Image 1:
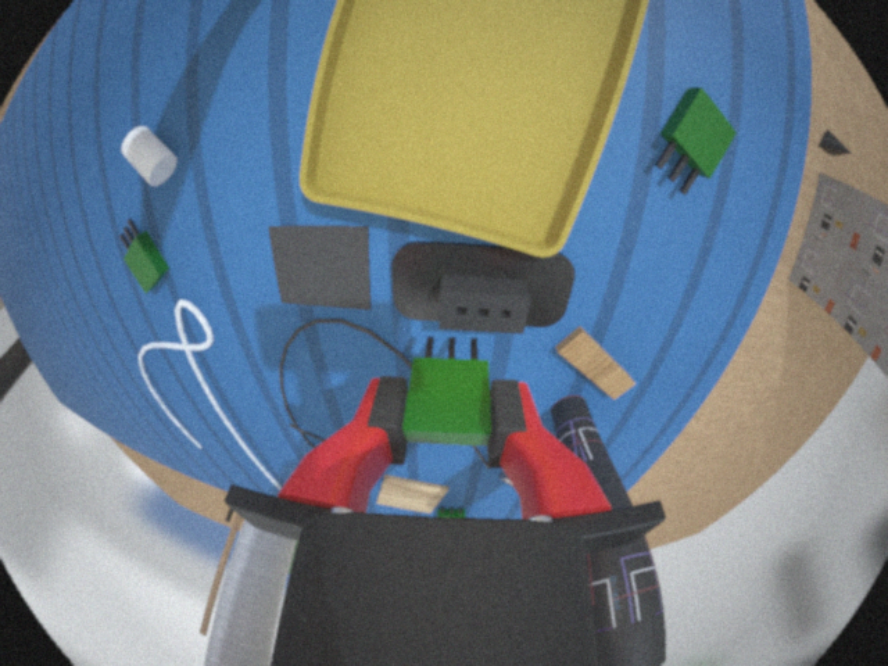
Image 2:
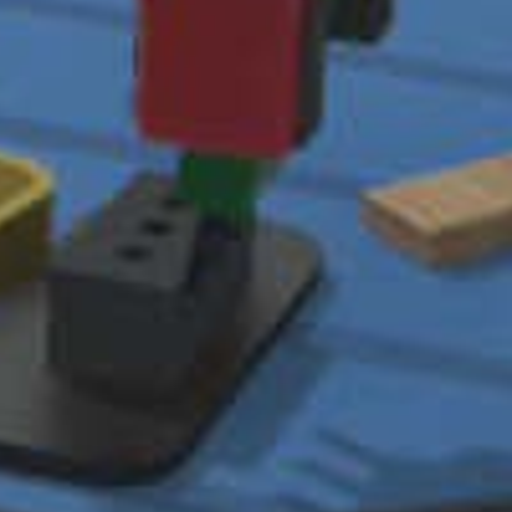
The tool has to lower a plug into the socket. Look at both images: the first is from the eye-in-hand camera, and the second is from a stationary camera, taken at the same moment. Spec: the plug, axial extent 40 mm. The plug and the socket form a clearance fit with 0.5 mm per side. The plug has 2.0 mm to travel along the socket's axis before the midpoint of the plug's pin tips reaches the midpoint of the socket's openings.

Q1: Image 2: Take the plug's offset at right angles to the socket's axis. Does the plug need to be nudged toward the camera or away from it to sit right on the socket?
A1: Away from it
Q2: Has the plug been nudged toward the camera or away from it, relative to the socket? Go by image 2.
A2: Toward it
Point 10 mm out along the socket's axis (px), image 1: (485, 329)
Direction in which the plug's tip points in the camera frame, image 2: [-0.23, 0.92, 0.31]
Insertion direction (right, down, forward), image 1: [0.04, -0.59, 0.81]
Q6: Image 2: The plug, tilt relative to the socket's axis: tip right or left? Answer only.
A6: Left
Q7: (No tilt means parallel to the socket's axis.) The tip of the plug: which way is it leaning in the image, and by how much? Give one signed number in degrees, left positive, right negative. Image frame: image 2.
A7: 9°
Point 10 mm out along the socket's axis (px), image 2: (160, 151)
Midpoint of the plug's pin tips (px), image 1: (452, 339)
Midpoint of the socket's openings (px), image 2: (156, 226)
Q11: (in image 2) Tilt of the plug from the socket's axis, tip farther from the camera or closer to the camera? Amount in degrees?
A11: 4° farther
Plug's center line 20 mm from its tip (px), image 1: (449, 384)
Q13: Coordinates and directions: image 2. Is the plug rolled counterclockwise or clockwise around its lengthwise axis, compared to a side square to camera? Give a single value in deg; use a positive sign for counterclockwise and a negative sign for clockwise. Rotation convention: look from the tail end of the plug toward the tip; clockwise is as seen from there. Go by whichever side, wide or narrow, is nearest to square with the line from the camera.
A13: -10
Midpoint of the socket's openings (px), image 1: (484, 313)
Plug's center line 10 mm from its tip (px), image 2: (230, 189)
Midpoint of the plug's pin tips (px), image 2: (212, 262)
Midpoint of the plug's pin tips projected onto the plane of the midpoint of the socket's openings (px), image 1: (452, 336)
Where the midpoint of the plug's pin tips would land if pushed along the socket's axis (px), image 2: (211, 277)
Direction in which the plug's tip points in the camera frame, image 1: [0.06, -0.72, 0.69]
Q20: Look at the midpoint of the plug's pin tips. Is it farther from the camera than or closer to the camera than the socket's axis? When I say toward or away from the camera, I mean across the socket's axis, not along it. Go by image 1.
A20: Farther
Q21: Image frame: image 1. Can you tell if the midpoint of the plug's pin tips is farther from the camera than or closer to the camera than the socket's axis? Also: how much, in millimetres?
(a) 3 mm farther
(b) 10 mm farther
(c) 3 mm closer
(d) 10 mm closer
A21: b
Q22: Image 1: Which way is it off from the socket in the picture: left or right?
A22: Left
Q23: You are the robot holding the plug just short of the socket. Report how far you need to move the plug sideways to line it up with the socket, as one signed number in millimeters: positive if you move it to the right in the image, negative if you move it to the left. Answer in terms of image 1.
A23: +12 mm
